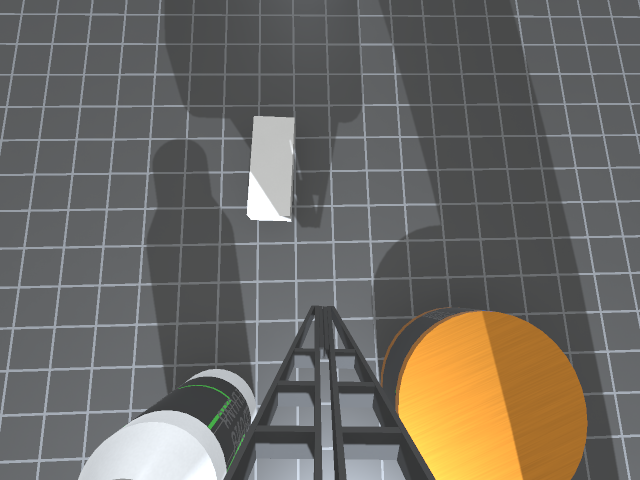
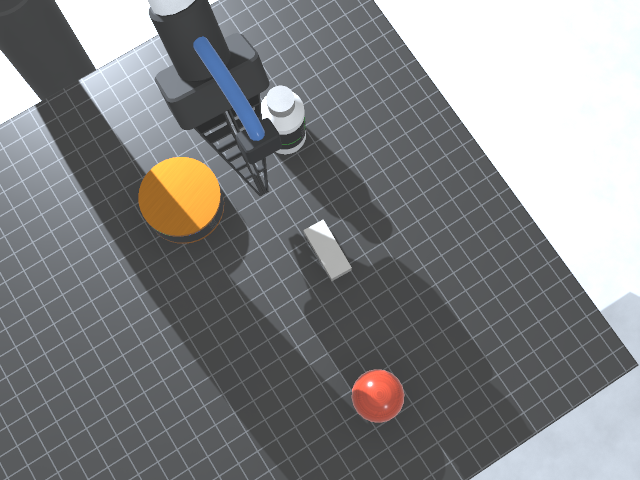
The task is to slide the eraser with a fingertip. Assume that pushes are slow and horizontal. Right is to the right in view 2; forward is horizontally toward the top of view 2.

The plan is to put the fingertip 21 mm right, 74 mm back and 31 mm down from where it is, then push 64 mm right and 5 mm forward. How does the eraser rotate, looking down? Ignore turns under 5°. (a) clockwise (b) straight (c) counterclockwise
c
